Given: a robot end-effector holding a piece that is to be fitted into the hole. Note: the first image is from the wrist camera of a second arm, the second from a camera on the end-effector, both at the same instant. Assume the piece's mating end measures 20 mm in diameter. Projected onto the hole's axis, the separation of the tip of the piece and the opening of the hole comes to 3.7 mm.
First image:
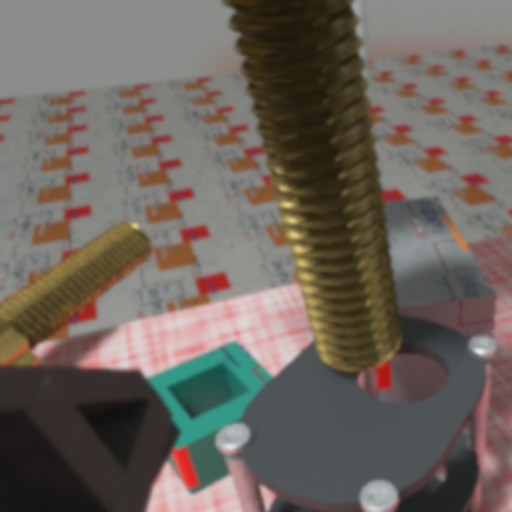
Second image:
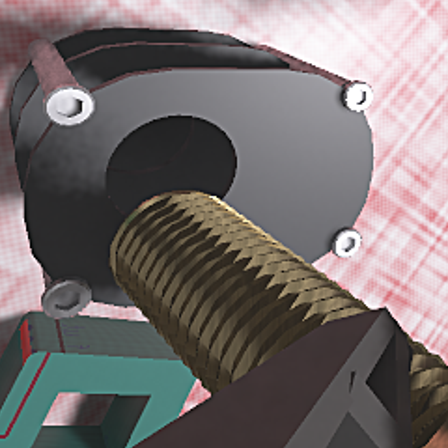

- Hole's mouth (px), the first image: (402, 372)
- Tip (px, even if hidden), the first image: (359, 343)
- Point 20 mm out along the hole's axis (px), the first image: (400, 297)
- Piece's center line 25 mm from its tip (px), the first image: (341, 254)
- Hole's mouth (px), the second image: (175, 171)
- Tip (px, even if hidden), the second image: (172, 240)
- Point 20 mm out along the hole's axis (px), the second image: (204, 208)
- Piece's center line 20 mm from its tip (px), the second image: (220, 285)
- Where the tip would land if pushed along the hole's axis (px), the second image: (167, 233)
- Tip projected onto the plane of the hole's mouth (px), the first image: (360, 355)
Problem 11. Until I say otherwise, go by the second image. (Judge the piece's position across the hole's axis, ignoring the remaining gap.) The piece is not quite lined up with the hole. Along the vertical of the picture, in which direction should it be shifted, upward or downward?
Upward
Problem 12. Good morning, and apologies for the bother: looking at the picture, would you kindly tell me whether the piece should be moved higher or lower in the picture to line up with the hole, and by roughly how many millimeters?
Higher, by 11 mm
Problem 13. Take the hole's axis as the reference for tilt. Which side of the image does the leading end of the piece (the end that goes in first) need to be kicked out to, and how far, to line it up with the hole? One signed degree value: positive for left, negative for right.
-8°
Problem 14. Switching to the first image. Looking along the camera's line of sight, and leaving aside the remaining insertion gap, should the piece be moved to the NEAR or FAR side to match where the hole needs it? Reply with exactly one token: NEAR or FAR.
NEAR
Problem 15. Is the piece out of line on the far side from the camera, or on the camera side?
On the far side from the camera, 7 mm.
